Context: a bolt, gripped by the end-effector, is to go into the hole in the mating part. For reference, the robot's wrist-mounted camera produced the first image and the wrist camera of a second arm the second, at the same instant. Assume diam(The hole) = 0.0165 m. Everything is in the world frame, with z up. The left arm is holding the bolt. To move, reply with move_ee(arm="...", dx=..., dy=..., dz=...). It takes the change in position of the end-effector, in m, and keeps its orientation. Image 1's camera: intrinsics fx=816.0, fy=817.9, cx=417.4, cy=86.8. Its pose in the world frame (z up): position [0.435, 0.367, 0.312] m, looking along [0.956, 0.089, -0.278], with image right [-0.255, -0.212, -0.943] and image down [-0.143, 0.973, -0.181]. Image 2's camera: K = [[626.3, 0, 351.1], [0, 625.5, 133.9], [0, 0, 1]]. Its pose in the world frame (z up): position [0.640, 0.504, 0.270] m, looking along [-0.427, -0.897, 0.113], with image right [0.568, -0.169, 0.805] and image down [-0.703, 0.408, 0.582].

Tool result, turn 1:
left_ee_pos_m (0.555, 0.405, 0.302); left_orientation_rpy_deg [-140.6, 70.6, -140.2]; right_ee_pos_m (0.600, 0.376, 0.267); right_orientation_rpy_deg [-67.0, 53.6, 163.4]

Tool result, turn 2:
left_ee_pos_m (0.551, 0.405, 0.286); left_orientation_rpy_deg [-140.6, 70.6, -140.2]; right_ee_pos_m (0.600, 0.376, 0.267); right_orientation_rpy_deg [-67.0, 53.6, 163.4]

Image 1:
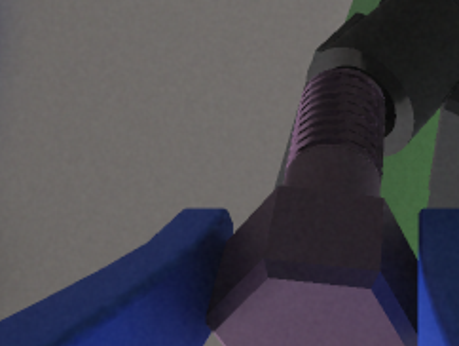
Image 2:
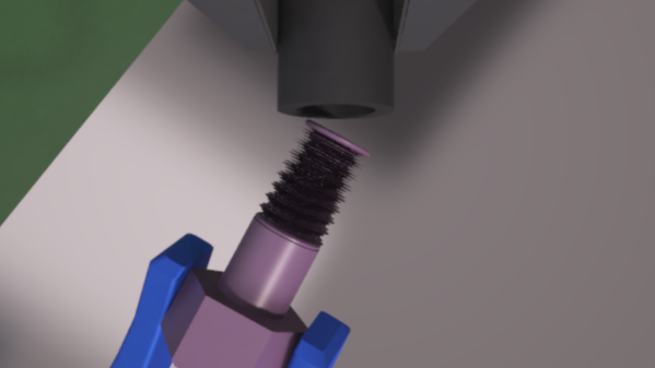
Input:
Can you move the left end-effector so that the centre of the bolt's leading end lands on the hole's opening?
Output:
move_ee(arm="left", dx=0.004, dy=0.000, dz=-0.004)
